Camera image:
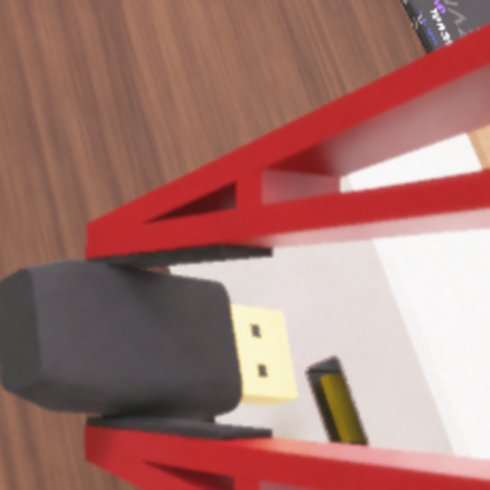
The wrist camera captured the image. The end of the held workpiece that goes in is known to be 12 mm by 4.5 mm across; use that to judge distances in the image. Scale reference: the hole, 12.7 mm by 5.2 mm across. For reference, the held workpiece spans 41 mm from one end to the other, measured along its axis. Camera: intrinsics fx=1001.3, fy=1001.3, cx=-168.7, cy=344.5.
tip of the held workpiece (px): (277, 359)
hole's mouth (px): (336, 406)
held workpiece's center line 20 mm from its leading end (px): (159, 346)
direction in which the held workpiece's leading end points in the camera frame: [0.91, 0.09, 0.40]
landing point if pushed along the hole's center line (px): (336, 358)
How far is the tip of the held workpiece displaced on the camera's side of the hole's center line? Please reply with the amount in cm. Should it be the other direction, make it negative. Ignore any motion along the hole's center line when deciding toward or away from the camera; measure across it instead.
0.03
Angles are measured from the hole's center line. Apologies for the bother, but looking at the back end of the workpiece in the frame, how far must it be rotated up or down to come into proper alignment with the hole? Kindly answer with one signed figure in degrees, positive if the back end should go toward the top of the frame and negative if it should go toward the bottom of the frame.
-5°
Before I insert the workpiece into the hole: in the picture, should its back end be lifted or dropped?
Dropped
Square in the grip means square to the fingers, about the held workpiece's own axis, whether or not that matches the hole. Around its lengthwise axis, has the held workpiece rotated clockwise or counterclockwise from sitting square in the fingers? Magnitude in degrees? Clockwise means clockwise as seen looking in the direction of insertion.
16° counterclockwise
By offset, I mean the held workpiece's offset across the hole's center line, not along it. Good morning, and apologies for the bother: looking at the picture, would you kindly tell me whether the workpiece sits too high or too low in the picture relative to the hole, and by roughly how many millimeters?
Too high, by 6.6 mm
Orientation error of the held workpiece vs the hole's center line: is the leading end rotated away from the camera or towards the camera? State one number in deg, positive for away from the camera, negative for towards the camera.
-1
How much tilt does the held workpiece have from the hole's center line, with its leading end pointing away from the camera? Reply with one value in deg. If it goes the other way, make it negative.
-1
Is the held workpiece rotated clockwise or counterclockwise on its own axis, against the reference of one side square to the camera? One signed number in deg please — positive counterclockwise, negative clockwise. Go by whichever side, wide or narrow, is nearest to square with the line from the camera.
20
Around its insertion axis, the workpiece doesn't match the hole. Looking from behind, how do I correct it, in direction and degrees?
Counter-clockwise by 6°
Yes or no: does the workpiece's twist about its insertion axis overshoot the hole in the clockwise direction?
Yes
